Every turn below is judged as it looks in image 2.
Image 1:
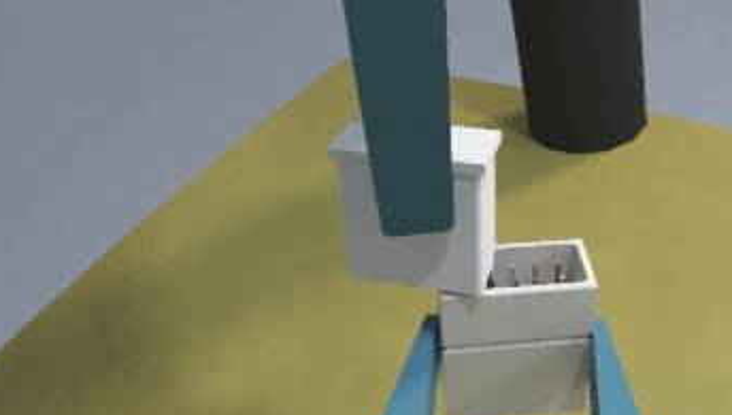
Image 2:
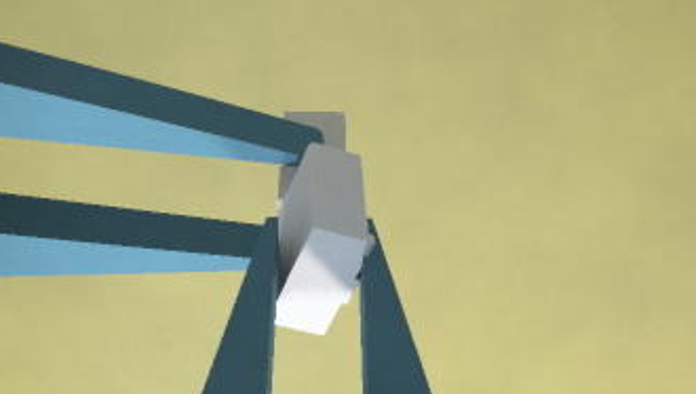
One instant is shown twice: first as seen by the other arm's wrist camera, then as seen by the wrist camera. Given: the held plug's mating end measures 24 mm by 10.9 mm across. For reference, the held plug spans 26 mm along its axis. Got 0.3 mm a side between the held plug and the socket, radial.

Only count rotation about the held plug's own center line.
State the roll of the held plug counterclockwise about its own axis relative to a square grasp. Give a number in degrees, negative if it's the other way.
-20
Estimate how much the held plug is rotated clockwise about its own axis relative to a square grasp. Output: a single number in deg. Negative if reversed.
20
